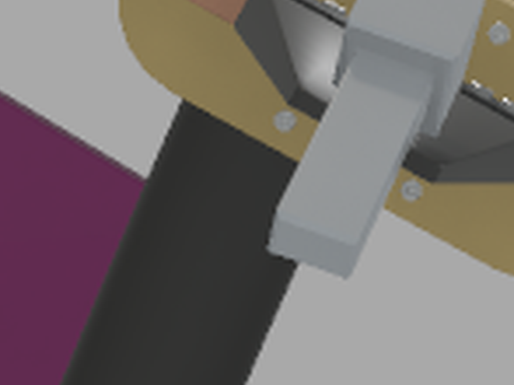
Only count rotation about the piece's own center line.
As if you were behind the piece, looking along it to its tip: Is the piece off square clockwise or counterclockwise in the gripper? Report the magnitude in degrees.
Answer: Clockwise, 11°
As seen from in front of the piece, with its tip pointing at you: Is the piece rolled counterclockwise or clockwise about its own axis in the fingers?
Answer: Counterclockwise
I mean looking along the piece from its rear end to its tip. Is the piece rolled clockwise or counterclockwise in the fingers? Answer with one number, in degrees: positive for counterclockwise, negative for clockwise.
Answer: -11
